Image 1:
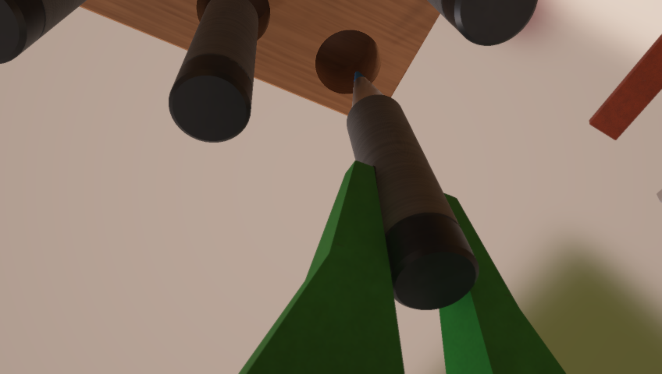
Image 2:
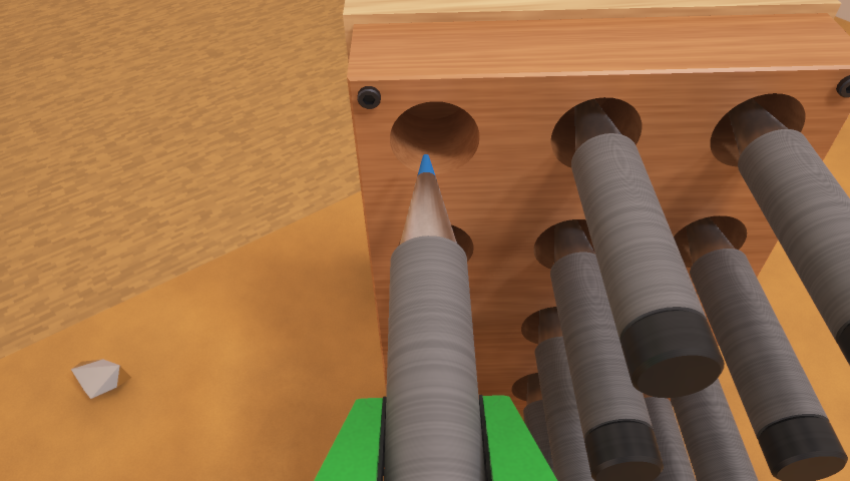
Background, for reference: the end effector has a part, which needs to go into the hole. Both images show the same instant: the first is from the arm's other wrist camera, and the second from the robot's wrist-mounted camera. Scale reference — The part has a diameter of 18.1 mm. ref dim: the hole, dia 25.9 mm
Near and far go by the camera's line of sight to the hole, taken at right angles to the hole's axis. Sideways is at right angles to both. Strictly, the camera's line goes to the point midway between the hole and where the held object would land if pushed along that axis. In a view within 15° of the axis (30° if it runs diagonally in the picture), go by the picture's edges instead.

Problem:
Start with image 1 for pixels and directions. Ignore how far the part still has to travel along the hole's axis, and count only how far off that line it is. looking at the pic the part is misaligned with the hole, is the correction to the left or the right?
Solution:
to the left
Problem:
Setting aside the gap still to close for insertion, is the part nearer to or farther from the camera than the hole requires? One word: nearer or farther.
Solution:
farther
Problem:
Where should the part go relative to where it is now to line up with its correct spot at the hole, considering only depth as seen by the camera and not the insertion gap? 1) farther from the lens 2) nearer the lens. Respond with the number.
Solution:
2
